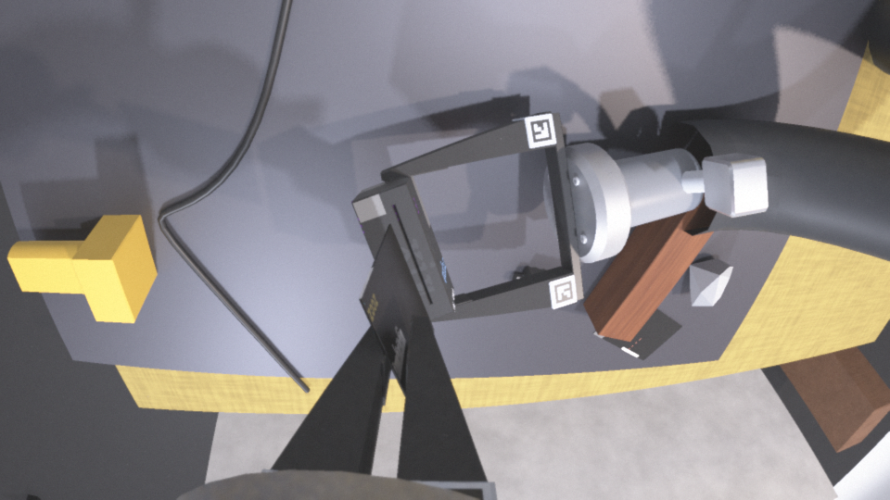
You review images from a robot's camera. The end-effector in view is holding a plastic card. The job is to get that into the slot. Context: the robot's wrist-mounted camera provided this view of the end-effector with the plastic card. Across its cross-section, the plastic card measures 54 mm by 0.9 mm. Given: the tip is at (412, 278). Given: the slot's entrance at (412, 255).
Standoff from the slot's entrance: 24.3 mm
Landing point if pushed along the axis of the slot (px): (415, 261)
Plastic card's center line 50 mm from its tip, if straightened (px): (404, 327)
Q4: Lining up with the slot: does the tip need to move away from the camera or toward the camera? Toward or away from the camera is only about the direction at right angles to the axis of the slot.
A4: Toward
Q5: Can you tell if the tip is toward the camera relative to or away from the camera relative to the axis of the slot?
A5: Away
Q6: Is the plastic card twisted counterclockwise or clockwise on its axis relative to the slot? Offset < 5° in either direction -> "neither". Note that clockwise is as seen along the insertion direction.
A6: neither
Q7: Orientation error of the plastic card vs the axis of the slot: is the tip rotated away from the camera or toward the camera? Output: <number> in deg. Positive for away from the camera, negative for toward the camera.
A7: 0
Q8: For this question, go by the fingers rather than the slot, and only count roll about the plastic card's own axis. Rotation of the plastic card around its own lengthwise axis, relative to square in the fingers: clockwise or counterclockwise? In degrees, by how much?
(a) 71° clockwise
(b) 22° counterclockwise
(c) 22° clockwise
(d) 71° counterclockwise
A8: b
